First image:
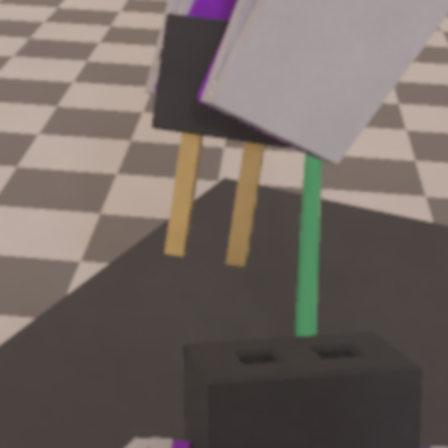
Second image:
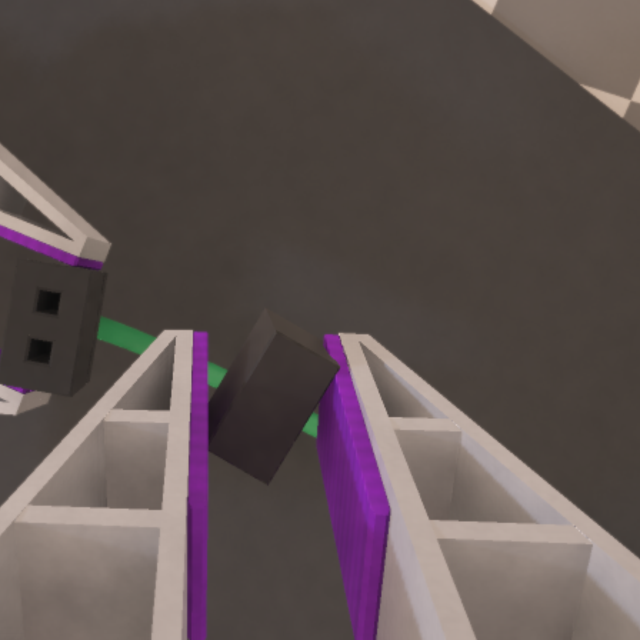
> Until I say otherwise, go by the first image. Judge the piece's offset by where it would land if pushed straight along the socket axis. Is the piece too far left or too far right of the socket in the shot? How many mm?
Left, 10 mm
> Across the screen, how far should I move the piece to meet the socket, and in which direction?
10 mm to the right
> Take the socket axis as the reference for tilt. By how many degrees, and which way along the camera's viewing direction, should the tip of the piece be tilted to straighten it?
4.1° away from the camera
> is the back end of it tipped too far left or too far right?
right
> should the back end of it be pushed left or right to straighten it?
left
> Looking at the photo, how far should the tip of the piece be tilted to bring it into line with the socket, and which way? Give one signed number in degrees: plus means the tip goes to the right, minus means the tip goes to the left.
8.7°
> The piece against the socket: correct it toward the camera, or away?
toward the camera
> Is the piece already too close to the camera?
No
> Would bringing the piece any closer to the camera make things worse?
No
